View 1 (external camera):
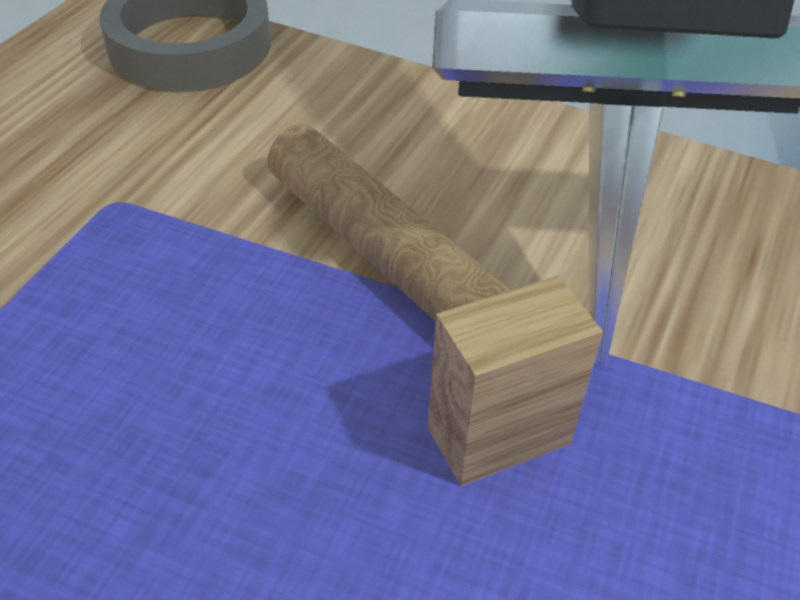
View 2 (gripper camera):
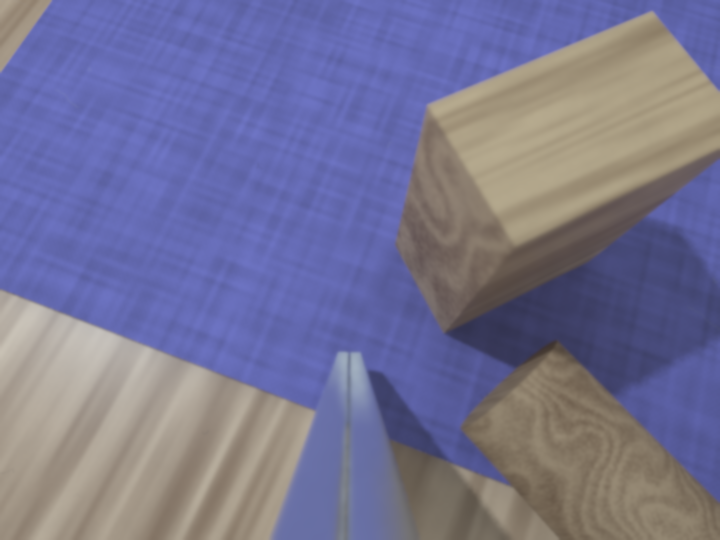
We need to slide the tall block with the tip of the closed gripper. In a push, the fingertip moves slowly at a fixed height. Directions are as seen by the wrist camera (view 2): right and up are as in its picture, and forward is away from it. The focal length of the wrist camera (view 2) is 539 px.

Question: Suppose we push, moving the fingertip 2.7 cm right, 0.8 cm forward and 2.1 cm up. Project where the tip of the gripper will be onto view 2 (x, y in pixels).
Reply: (447, 288)

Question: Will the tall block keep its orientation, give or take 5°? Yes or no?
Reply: Yes

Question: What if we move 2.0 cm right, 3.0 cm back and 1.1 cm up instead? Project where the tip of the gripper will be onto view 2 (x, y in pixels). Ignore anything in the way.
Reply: (440, 343)
